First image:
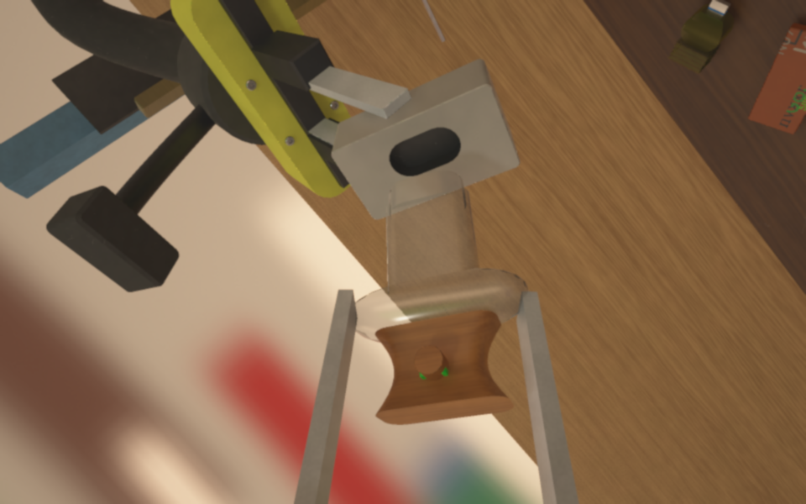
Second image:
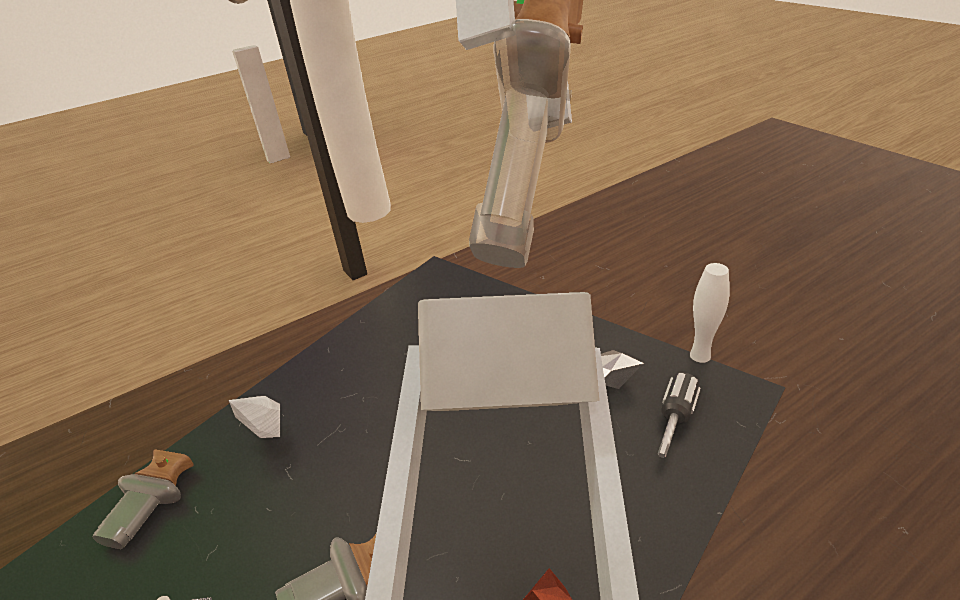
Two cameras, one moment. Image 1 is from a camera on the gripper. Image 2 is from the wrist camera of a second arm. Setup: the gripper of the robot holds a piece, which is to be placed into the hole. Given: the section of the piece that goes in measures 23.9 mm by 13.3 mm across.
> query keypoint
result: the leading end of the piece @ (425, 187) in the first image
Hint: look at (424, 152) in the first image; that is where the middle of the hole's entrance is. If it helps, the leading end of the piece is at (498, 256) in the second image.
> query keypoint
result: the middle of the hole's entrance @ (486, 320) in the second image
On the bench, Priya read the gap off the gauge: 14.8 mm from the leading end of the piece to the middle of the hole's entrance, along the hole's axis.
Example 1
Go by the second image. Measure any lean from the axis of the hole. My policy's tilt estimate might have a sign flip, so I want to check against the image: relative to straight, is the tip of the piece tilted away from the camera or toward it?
The tip is tilted away from the camera.
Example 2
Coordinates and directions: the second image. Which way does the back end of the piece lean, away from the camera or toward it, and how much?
Toward the camera, 3 degrees.
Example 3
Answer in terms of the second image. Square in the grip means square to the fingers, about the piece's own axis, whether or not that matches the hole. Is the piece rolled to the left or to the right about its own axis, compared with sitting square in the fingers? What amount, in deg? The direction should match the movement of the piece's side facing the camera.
17° right
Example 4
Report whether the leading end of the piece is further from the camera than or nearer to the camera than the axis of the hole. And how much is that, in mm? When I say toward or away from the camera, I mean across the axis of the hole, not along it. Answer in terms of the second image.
1.3 mm nearer
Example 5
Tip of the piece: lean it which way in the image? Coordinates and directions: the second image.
Right
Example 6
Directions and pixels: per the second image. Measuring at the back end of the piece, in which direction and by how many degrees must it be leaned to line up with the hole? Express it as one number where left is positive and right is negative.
+15°
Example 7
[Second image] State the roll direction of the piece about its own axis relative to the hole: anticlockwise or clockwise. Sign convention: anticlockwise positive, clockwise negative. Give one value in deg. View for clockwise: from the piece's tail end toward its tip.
-6
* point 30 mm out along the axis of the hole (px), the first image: (426, 207)
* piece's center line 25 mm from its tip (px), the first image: (431, 254)
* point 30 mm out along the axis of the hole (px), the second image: (480, 197)
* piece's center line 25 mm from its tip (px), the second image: (519, 155)
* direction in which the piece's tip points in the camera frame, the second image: [-0.20, 0.97, -0.12]
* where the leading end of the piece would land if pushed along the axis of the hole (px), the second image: (501, 318)
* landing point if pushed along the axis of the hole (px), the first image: (425, 162)
